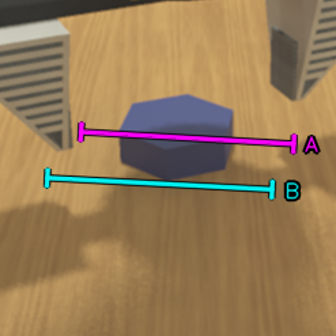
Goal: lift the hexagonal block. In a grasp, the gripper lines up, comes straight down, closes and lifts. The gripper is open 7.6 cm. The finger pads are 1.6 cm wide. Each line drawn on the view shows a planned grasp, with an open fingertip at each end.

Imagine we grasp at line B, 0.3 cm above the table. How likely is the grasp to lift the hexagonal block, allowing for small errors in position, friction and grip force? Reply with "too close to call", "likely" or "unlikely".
unlikely
